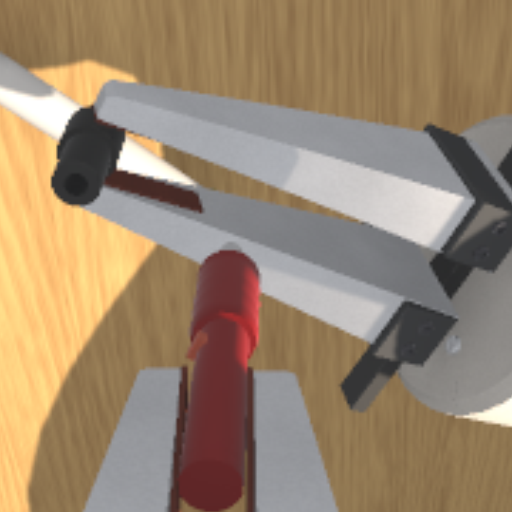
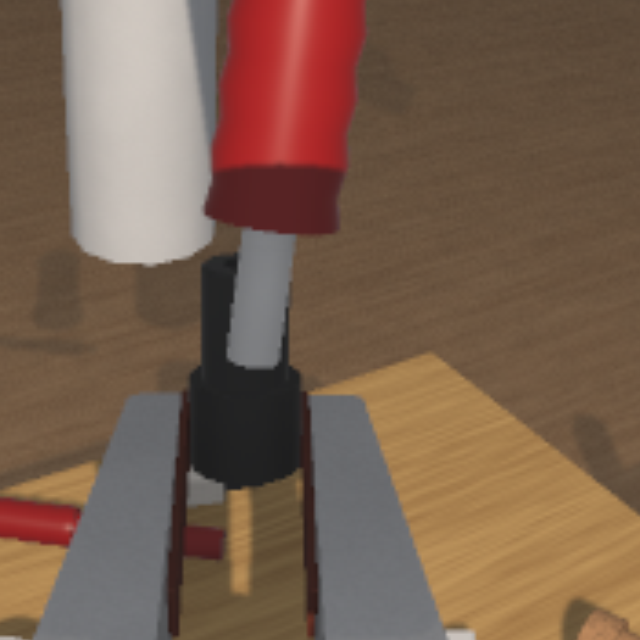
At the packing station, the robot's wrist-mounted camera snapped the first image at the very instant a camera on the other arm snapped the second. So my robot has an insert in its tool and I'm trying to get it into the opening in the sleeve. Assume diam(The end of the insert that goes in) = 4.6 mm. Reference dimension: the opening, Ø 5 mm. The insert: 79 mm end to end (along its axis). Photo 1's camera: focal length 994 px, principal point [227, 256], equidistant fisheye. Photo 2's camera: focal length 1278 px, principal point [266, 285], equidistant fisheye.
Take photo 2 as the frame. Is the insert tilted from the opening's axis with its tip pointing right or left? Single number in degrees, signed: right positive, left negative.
-7
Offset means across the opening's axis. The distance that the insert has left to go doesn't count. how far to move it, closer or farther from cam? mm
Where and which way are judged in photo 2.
farther, 34 mm
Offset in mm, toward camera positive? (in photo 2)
34 mm
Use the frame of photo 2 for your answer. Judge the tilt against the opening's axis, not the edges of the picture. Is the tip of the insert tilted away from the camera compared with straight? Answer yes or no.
no
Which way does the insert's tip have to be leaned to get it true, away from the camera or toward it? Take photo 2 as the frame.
Away
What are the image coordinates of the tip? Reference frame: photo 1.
[231, 252]
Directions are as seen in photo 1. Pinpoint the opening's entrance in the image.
[75, 184]
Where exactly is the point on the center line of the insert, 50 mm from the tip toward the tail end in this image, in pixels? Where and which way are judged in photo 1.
[220, 377]
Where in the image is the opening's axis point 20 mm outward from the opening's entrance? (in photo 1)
[56, 235]
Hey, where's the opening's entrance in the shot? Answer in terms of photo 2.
[245, 263]
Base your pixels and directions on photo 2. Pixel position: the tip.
[252, 360]
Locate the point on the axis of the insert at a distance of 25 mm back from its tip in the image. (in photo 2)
[289, 78]
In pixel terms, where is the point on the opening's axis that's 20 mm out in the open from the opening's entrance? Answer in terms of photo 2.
[245, 89]
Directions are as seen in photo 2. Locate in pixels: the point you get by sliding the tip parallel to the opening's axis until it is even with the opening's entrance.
[252, 365]
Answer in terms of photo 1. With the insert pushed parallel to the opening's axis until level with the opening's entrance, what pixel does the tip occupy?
[231, 250]
